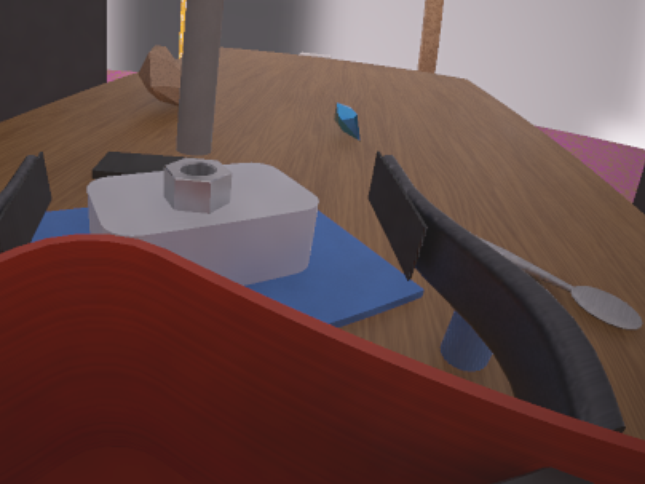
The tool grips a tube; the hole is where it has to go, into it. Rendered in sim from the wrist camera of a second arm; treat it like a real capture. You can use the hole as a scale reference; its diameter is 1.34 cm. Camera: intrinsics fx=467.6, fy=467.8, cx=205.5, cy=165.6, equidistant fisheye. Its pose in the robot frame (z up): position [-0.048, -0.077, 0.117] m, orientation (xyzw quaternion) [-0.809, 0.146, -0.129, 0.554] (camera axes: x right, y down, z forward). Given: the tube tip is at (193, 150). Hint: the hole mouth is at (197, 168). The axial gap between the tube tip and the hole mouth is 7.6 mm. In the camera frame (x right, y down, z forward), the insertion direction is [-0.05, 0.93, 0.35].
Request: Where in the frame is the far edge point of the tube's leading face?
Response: (193, 145)
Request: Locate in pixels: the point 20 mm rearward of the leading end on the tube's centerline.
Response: (197, 97)
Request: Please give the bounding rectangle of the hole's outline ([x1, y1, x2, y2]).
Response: [180, 162, 215, 175]
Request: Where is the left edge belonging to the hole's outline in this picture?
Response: (180, 167)
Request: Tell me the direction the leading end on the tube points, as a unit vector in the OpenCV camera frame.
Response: [-0.08, 0.95, 0.31]
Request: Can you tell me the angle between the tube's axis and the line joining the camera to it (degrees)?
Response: 74
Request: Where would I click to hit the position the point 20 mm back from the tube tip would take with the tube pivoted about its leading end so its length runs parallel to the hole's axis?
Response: (195, 97)
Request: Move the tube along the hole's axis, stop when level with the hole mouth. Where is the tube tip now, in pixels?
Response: (192, 169)
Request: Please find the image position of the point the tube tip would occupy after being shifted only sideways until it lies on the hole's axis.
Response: (198, 149)
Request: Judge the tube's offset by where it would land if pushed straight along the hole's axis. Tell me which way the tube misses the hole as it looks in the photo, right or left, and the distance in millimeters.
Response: Left, 1.8 millimeters
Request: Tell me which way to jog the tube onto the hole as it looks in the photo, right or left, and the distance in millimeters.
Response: Right, 1.8 millimeters
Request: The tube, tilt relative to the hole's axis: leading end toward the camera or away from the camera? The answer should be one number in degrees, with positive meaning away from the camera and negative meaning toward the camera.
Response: -2
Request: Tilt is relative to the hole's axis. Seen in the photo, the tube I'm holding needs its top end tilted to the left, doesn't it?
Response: Yes
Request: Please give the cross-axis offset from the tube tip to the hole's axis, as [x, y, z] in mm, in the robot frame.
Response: [2.1, 0.3, 0.0]
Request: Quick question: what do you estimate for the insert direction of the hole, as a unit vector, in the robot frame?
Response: [0.00, 0.00, -1.00]
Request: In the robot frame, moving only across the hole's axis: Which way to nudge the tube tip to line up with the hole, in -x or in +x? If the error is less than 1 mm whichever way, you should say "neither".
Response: +x
